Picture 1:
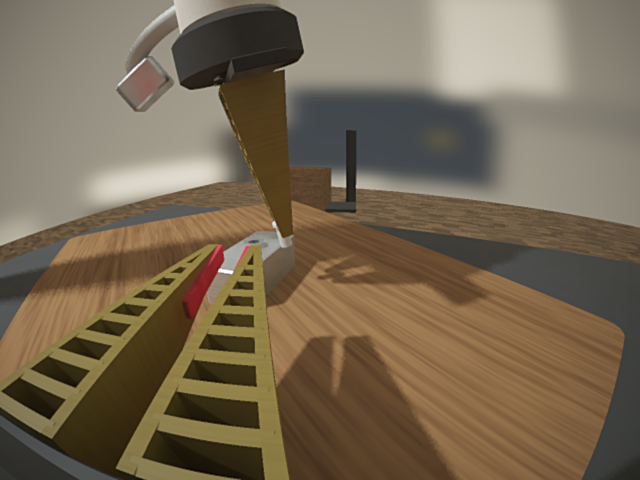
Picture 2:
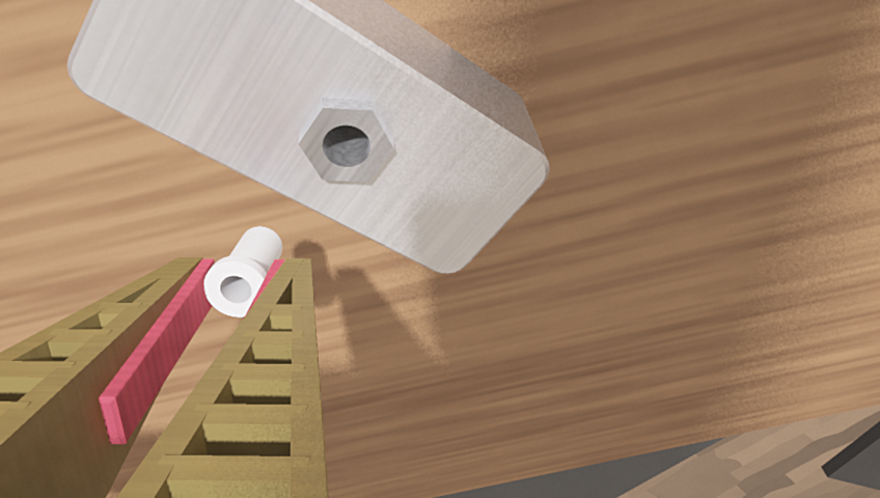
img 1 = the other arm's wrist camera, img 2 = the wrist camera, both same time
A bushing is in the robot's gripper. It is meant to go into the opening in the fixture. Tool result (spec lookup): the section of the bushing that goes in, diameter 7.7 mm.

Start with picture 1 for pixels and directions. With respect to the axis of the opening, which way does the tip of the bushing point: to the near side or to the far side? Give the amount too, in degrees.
Far side, 8°
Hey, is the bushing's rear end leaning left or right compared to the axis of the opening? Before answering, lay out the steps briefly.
Tip at [286, 244]
10 mm back along its center line: [282, 231]
If it were straight, that would be at [285, 230]
The difference has a component of 3.2 px left
At about 1.52 px/mm, that's 3.2 / 1.52 = 2.1 mm
Its rear end leans asin(2.1 / 10) = 12° that way, so its tip points right
=> Left
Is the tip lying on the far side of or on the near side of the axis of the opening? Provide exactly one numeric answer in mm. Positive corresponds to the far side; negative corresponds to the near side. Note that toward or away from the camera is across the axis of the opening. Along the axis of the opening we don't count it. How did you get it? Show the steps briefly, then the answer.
Picture 1: tip at [286, 244], opening at [254, 241]
Picture 2: tip at [261, 245], opening at [346, 146]
Let g be the gap along the axis, d the offset away from picture 1's camera, and s the offset to the right in picture 1
s ≈ 22.3 mm
In picture 1 it looks -3.7 mm out along the axis: 0.95 g + 0.32 d - 0.02 s = -3.7
In picture 2 it looks -15.1 mm across the axis (right is positive): 1.0 d - 0.05 s = -15.1
Solving: g = 1.3 mm, d = -14.0 mm
=> -14.0
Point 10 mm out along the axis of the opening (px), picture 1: [252, 228]
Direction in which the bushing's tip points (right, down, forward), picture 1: [0.19, 0.86, 0.47]
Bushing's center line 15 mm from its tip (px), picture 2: [239, 283]
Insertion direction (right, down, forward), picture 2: [-0.10, -0.62, 0.78]
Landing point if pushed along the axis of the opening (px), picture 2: [262, 241]
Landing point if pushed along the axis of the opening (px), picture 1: [286, 246]
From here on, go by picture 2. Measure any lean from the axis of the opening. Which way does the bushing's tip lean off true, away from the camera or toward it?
Away
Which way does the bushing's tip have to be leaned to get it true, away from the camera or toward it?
Toward
